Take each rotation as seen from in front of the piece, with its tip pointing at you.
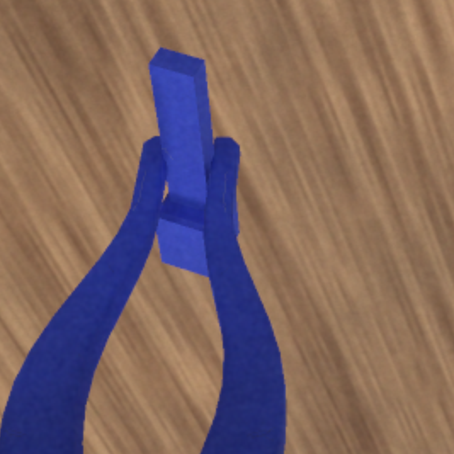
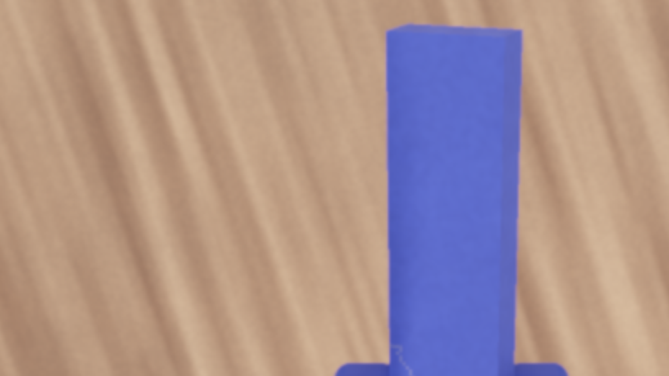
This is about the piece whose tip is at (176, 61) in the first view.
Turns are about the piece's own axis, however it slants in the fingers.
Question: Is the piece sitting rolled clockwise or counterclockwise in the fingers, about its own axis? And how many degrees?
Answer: clockwise, 19°

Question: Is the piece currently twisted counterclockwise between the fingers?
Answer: no
